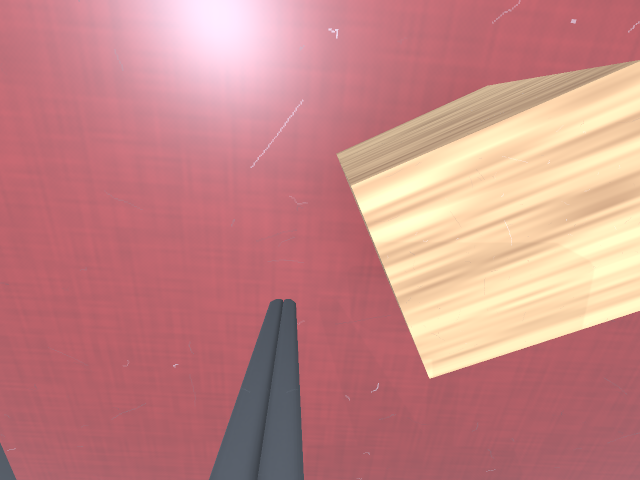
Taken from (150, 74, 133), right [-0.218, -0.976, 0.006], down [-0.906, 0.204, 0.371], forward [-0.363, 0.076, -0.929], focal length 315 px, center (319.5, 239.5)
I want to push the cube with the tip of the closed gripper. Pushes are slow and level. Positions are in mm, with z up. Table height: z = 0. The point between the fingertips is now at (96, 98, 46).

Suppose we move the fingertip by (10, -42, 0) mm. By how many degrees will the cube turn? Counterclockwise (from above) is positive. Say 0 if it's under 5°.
0
